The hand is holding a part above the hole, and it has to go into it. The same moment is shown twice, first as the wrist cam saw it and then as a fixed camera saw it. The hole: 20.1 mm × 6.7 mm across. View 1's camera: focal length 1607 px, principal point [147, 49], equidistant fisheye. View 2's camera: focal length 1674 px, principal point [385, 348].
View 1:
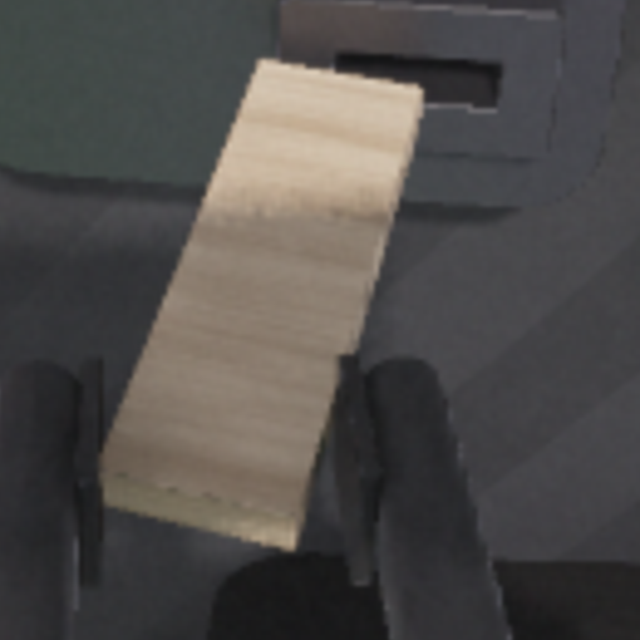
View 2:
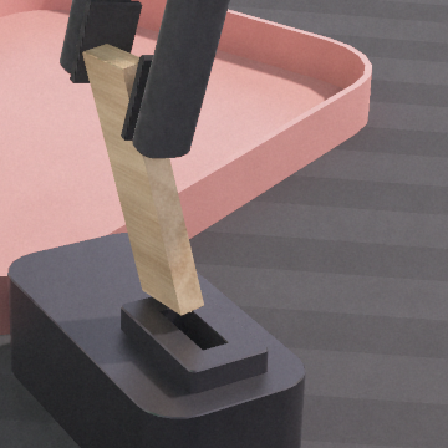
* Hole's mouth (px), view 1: [417, 81]
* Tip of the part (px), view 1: [340, 92]
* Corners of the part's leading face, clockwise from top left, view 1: [261, 58], [422, 87], [419, 125], [261, 96]
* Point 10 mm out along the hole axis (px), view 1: [416, 127]
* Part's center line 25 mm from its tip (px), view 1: [289, 242]
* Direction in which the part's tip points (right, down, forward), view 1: [0.31, -0.64, 0.71]
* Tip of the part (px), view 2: [172, 298]
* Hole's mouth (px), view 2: [193, 326]
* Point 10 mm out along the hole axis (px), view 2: [194, 289]
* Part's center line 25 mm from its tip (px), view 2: [149, 203]
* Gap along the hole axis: 3 mm
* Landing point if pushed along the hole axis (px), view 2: [172, 309]
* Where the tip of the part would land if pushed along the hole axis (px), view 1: [341, 78]

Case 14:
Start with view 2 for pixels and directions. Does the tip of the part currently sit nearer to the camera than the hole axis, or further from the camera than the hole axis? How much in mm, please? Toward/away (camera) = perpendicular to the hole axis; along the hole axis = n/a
8 mm further

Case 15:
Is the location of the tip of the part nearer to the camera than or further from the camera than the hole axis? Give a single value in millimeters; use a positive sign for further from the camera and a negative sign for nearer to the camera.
8

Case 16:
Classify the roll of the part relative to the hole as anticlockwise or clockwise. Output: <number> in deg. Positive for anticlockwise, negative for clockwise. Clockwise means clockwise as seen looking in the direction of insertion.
-0.4

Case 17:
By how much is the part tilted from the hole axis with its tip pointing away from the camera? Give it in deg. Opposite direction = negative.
-3.3

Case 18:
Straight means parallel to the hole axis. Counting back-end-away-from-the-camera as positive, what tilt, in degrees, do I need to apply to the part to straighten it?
-3.3 degrees

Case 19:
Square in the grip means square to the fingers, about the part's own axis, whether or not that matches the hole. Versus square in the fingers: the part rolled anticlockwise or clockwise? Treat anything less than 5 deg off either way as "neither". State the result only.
neither

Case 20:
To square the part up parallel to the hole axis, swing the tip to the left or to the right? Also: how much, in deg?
13.0 deg left

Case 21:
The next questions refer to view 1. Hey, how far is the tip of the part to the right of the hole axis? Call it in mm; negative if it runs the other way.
-9

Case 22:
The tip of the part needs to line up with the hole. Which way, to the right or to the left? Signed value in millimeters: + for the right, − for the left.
9
